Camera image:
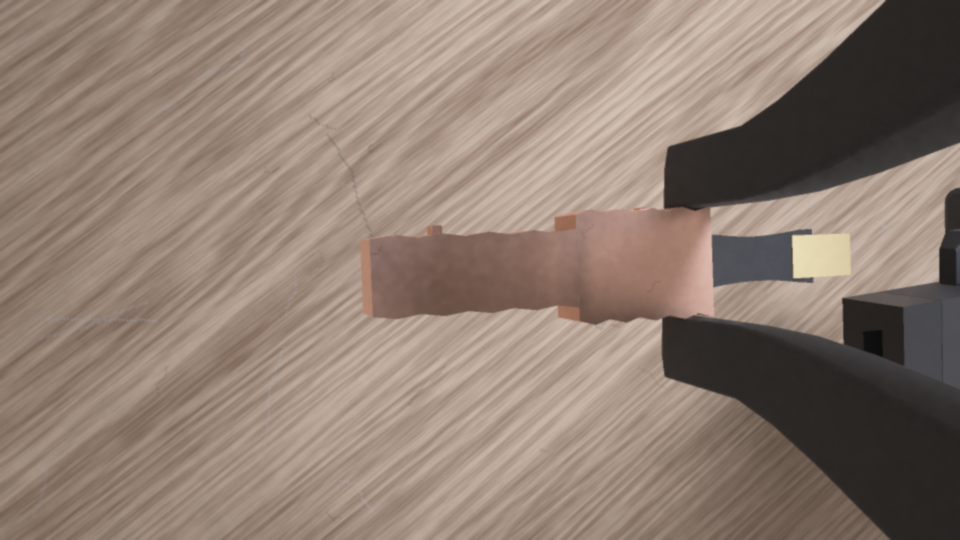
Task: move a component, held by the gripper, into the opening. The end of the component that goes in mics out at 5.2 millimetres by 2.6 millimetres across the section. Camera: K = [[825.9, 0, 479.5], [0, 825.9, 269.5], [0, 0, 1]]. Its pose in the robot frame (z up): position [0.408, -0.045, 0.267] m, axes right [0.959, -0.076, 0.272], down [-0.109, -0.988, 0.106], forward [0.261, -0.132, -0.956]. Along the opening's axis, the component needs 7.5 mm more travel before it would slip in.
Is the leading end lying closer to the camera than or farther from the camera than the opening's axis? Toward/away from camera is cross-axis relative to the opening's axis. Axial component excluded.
Closer
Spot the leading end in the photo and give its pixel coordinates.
[843, 254]
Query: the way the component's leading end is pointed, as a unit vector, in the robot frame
[1.00, -0.07, -0.02]
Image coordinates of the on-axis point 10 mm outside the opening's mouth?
[814, 361]
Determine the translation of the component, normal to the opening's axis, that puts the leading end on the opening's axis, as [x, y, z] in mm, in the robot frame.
[-0.3, -14.2, -2.7]
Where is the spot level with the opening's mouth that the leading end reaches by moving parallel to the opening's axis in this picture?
[887, 247]
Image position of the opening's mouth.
[872, 349]
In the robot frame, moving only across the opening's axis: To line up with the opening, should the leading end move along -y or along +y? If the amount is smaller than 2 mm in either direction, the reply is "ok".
-y
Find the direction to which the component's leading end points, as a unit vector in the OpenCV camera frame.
[0.96, -0.05, 0.29]
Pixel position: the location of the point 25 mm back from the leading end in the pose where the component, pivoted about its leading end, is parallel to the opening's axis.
[678, 278]
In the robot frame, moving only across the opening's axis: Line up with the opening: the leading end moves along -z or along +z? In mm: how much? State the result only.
2.7 mm -z
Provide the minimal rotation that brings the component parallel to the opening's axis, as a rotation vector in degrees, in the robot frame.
[0, 4, 4]
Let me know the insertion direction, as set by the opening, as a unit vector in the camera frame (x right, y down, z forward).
[0.93, -0.12, 0.35]
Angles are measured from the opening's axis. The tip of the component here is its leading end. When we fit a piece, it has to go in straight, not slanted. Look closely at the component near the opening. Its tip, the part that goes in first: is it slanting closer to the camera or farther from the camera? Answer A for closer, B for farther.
A
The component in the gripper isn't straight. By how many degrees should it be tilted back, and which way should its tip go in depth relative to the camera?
2.9°, tip away from the camera
